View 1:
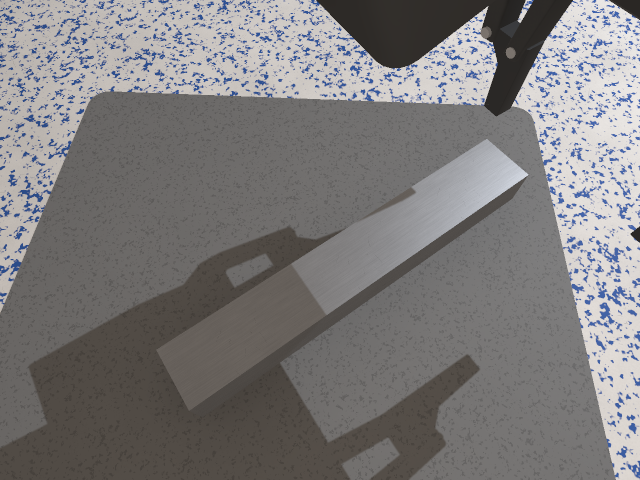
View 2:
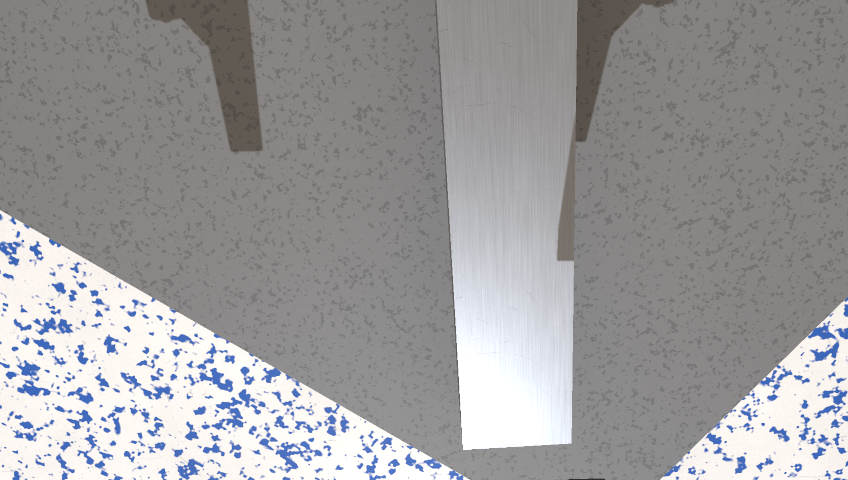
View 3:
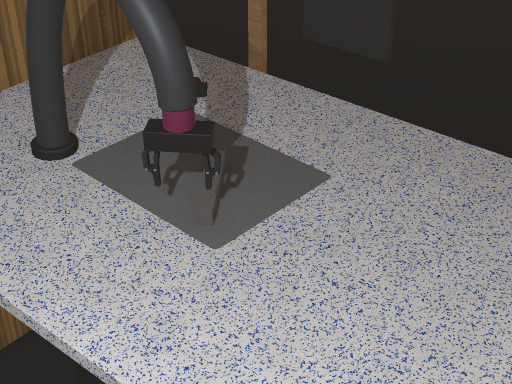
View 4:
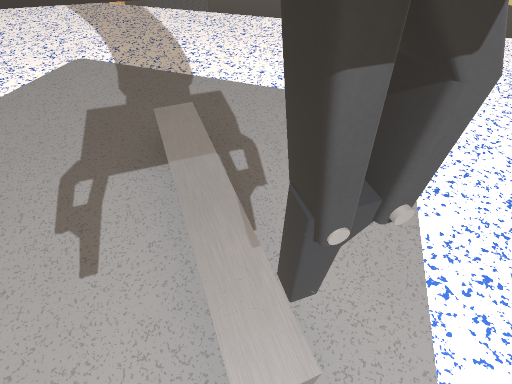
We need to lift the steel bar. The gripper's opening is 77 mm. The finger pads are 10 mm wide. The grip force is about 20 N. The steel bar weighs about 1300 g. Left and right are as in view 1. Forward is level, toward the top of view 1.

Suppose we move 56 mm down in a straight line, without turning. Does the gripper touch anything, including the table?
Yes
